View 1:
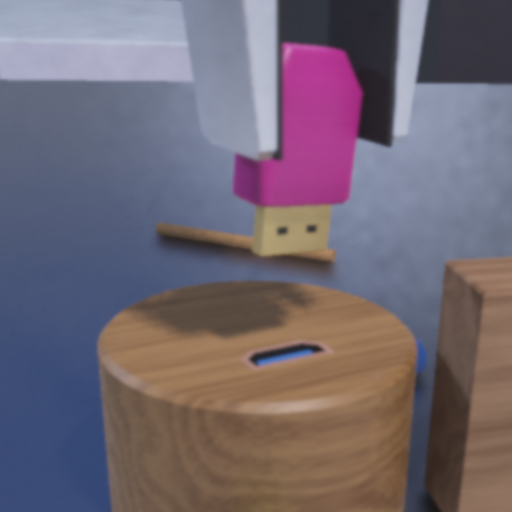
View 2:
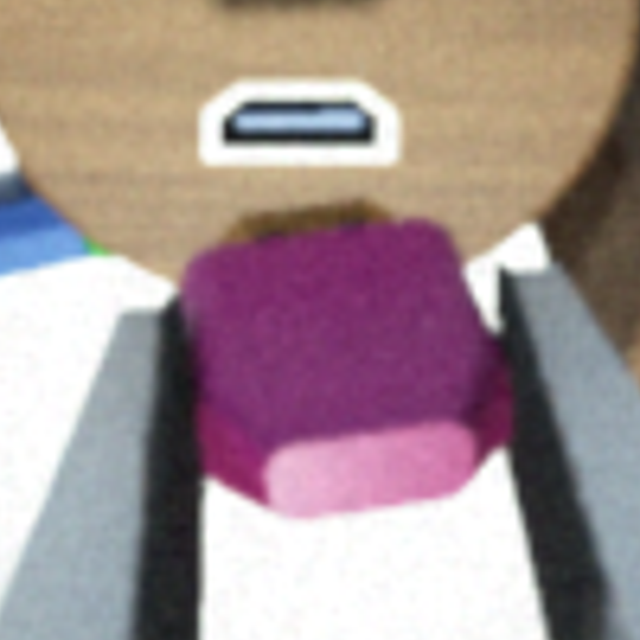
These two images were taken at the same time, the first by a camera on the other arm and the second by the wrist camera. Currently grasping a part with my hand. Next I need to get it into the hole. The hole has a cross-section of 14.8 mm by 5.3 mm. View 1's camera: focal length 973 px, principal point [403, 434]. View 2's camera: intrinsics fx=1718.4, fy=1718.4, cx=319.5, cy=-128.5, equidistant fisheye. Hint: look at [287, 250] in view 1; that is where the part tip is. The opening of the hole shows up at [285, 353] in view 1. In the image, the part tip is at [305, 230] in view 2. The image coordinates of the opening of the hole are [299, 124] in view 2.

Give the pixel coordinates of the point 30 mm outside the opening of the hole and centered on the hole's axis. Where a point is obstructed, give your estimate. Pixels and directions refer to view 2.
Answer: [310, 292]
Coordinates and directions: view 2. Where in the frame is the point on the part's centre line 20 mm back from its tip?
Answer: [341, 364]
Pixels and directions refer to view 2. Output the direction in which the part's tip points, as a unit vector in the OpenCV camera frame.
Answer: [-0.13, -0.27, 0.95]
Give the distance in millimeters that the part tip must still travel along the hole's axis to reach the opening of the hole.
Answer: 20 mm
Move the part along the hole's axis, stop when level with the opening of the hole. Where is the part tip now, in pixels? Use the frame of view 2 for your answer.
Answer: [298, 127]
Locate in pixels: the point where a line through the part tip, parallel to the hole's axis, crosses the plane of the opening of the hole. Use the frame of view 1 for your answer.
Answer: [285, 353]
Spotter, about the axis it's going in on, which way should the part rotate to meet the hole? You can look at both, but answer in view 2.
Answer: Clockwise
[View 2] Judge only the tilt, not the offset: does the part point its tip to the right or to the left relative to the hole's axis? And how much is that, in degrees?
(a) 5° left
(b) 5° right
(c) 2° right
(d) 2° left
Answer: a
